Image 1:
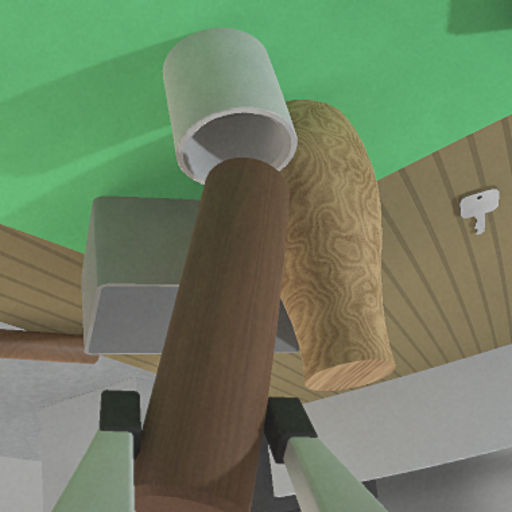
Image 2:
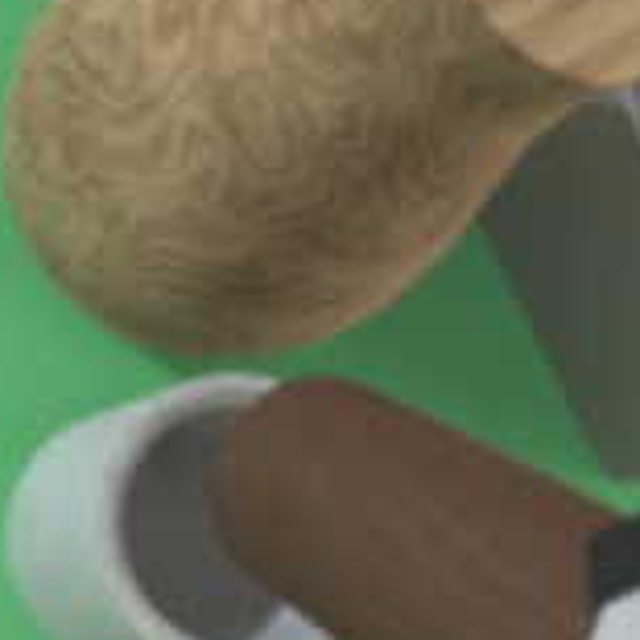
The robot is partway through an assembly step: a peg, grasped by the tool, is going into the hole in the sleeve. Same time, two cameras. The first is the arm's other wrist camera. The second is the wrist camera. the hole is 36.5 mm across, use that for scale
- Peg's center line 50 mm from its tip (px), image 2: (501, 602)
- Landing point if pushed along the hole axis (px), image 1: (241, 162)
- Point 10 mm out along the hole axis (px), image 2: (276, 523)
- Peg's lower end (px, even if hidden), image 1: (247, 188)
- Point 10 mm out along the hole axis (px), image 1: (242, 171)
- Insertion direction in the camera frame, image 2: [-0.55, 0.00, 0.84]
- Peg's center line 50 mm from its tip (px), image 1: (229, 291)
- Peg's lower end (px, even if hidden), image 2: (306, 479)

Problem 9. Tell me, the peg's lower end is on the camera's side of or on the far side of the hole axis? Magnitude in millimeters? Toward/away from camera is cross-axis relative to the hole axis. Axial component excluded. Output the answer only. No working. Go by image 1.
Far side, 7.1 mm

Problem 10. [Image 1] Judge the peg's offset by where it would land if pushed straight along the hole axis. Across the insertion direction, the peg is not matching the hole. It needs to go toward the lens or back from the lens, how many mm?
Toward the lens, 7.1 mm.

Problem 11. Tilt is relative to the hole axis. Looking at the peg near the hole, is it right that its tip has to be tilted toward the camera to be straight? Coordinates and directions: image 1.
Yes
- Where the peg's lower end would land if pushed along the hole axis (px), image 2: (270, 486)
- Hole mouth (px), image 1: (237, 151)

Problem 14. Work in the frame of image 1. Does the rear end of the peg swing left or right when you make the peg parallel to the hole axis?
Right

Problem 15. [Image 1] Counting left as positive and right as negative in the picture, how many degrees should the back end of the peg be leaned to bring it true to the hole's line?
-14°
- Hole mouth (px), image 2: (248, 527)

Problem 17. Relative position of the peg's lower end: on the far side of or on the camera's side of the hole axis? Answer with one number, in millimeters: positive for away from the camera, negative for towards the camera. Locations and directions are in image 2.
4.6

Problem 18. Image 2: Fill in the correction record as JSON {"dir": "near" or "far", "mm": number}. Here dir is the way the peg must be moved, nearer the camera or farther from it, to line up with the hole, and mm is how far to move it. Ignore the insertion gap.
{"dir": "near", "mm": 4.6}

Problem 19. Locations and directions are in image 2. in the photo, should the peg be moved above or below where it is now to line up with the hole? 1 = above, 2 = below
2

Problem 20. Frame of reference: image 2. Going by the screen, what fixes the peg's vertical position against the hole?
Bring it lower
